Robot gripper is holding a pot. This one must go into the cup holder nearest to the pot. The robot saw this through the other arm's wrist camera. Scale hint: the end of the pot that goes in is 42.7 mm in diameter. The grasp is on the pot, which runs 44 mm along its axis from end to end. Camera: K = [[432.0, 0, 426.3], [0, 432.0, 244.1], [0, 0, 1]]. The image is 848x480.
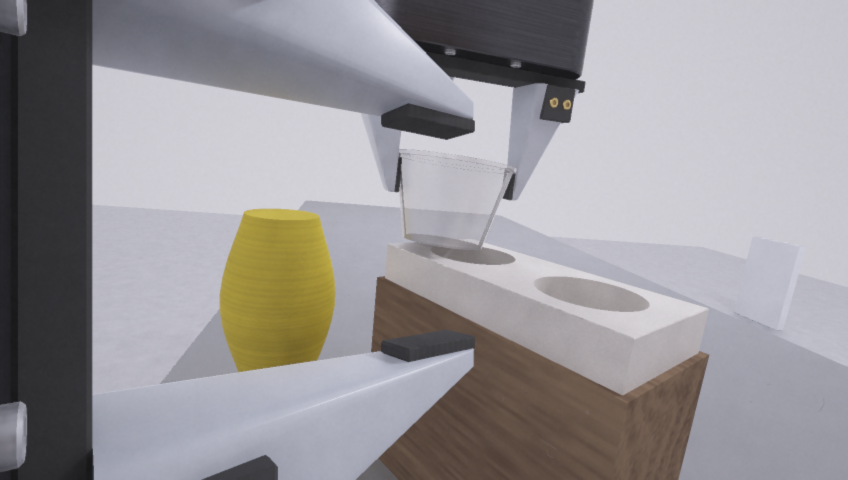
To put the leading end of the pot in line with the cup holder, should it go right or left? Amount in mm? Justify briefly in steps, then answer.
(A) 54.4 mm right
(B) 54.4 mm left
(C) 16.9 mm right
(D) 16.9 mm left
Bottom at [441, 242], cup holder at [472, 253]
Gap along the axis ≈ 3.7 mm
Pushed straight in, it lands at [441, 248]
Its miss has a component of 31.8 px left
Scale that way ≈ 1.88 px/mm
Offset = 31.8 / 1.88 = 16.9 mm
=> C
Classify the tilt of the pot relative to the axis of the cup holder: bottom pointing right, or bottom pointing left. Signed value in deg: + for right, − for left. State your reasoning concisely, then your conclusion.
Bottom at [441, 242]
30 mm back along its center line: [450, 186]
If it were straight, that would be at [447, 186]
The difference has a component of 2.6 px right
At about 1.9 px/mm, that's 2.6 / 1.9 = 1.4 mm
Its rear end leans asin(1.4 / 30) = 3° that way, so its bottom points left
=> -3
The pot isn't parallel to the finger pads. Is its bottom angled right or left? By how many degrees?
4° left
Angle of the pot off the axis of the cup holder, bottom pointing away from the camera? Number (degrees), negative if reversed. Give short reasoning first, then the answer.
If it were straight, the pot would be seen about 79° from end-on
It's seen about 84° from end-on
Its rear end leans 84 - 79 = 5° farther from the camera, so its bottom points closer to the camera
=> -5
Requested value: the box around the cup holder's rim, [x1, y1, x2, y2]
[430, 244, 515, 264]
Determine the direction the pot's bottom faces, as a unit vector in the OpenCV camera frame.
[-0.15, 0.98, 0.12]
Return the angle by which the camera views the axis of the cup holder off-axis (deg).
78
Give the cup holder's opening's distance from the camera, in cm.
23.0 cm
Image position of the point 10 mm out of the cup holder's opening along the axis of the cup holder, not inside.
[474, 235]
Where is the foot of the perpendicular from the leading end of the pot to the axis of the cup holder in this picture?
[473, 247]
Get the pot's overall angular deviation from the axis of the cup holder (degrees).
5
